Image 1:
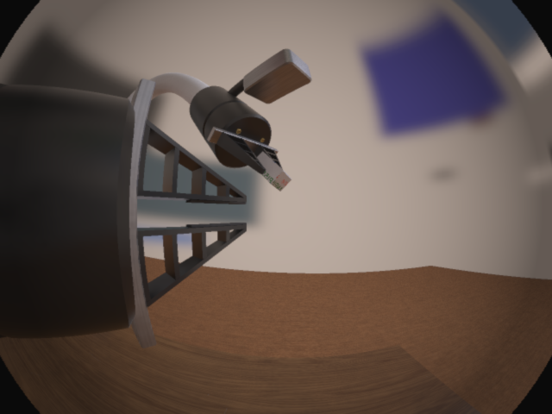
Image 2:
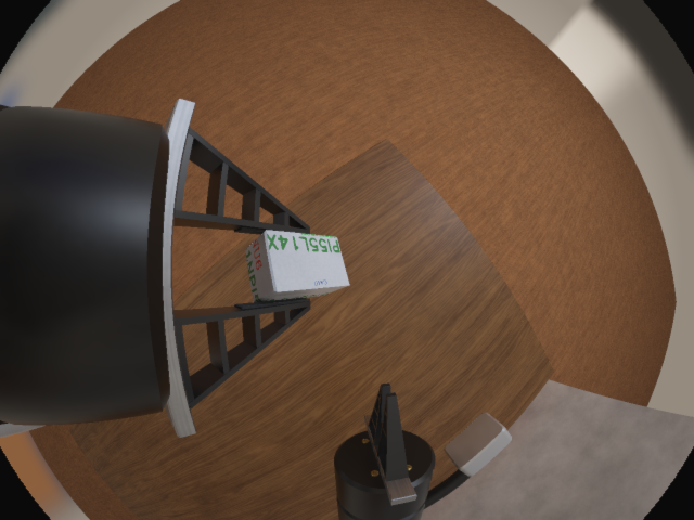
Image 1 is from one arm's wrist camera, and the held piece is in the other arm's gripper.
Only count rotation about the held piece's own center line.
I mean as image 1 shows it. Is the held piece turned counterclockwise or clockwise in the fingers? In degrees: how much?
clockwise, 18.6°

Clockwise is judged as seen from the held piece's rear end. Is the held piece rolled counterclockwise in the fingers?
yes

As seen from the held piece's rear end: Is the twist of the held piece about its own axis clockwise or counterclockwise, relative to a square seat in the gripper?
counterclockwise

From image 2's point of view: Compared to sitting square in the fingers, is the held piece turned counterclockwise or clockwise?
counterclockwise
